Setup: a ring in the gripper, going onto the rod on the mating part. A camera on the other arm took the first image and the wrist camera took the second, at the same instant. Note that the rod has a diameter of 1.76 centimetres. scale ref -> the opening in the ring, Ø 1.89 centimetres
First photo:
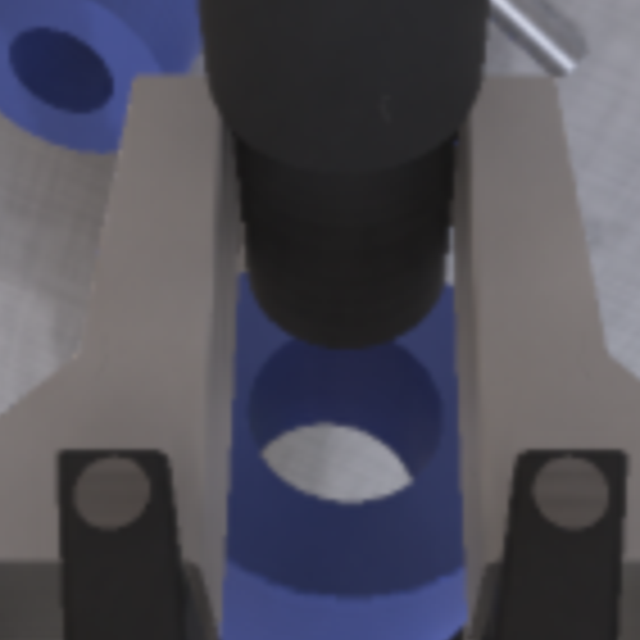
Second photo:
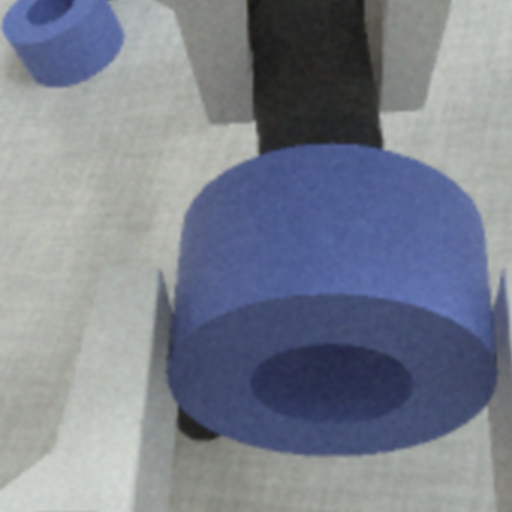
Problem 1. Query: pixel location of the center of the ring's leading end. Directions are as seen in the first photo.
(346, 411)
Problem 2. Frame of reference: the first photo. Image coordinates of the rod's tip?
(346, 263)
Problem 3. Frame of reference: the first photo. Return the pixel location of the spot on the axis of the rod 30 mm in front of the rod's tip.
(348, 429)
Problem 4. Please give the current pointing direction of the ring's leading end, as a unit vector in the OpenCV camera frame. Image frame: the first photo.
[0.10, -0.60, -0.79]
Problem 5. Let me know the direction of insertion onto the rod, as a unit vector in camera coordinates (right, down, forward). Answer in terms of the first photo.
[0.00, -0.60, -0.80]
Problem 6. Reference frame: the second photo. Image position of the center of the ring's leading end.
(332, 246)
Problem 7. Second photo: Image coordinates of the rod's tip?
(321, 153)
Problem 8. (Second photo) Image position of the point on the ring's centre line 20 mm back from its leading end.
(331, 385)
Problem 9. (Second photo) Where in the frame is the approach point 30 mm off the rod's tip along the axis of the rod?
(342, 335)
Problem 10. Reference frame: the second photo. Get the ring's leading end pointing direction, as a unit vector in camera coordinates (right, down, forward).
[0.01, -0.85, 0.52]
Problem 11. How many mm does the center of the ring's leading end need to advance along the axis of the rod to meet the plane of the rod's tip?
19 mm
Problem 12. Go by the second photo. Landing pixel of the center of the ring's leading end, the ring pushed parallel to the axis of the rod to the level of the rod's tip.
(319, 133)
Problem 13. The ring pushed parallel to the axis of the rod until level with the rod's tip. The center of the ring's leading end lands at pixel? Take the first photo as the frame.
(344, 301)
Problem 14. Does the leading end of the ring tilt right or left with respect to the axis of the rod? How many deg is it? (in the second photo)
right, 6 deg
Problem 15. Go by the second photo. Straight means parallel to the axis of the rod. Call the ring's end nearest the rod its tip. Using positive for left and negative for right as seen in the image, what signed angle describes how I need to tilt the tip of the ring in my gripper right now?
6°
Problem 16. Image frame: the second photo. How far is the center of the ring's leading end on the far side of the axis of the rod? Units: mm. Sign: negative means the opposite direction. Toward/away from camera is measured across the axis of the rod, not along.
-4
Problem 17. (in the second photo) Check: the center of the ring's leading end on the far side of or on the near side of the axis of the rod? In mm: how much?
near side, 4 mm
